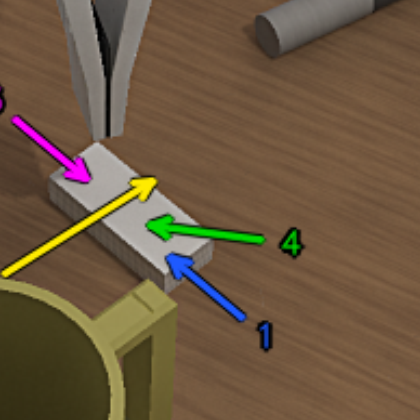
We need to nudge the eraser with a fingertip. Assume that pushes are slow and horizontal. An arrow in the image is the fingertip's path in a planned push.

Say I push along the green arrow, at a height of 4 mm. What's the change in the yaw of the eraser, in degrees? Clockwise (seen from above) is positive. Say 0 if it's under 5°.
27
